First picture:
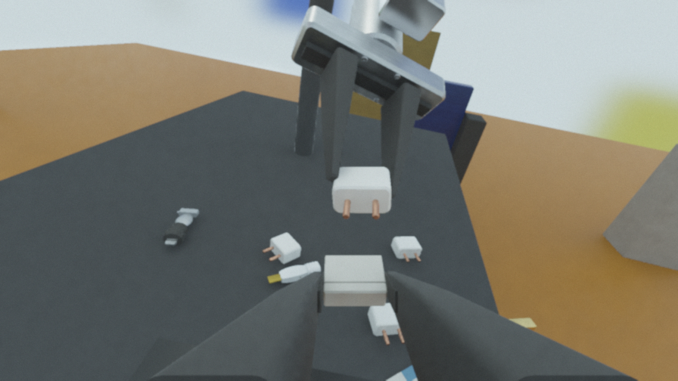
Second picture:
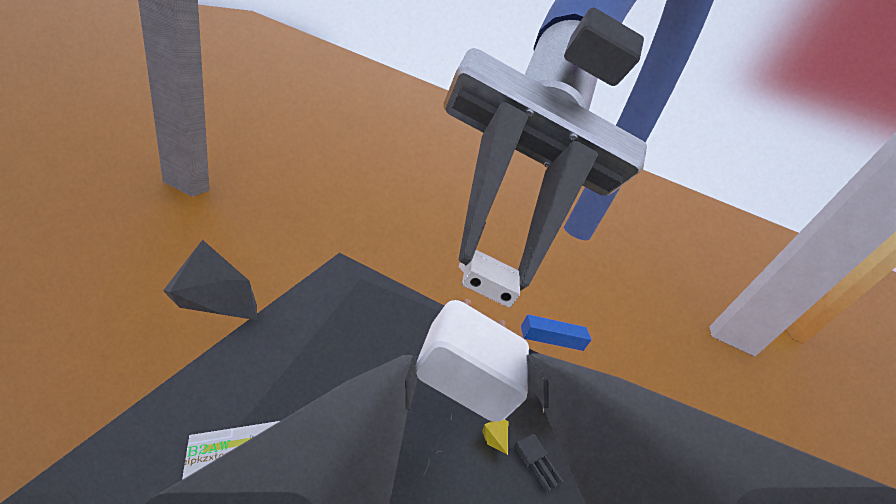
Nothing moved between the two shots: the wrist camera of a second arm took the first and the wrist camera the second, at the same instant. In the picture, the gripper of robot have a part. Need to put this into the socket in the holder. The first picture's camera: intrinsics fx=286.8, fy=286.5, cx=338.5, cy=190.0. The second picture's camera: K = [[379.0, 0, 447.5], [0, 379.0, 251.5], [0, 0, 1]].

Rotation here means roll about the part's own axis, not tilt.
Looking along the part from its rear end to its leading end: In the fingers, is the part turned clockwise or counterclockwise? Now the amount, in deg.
Clockwise, 30°
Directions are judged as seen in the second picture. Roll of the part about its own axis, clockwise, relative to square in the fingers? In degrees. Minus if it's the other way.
+30
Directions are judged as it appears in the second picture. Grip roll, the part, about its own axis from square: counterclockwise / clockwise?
Clockwise
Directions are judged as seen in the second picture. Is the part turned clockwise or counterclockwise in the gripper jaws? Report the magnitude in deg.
Clockwise, 30°
